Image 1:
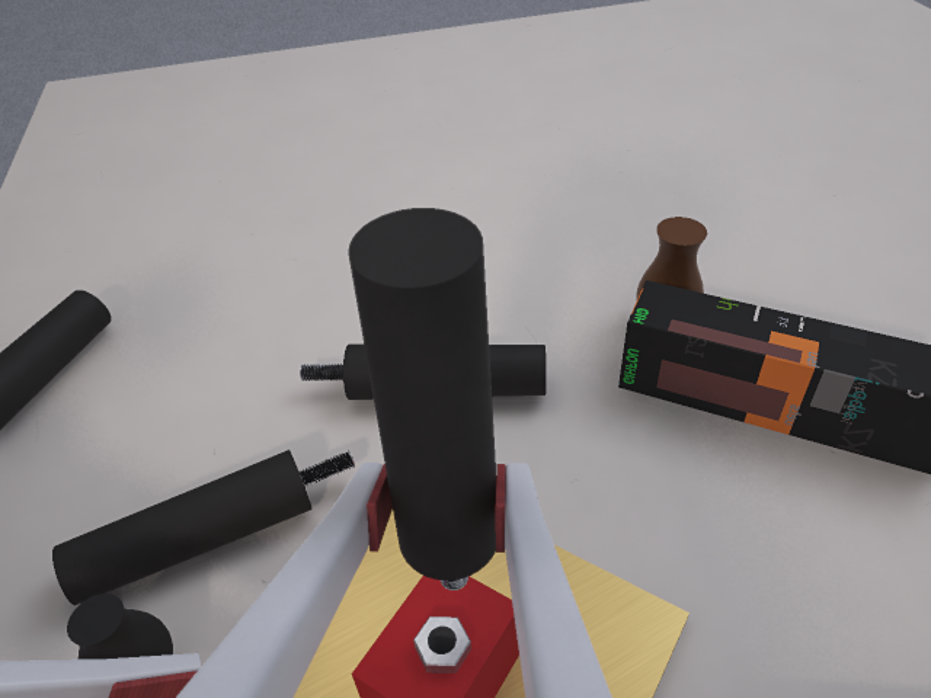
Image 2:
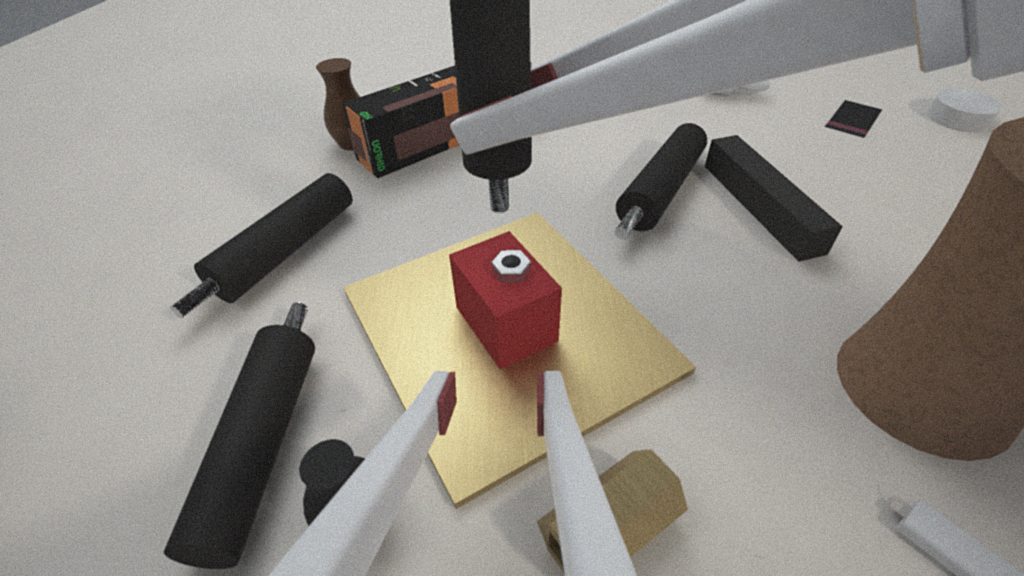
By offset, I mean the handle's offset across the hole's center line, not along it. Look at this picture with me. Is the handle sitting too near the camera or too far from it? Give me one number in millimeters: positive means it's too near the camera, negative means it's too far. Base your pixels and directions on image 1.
-6.3 mm
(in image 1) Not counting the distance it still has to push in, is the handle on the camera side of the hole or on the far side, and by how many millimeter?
On the far side, 6.3 mm.
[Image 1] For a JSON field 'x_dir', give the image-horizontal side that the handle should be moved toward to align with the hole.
left
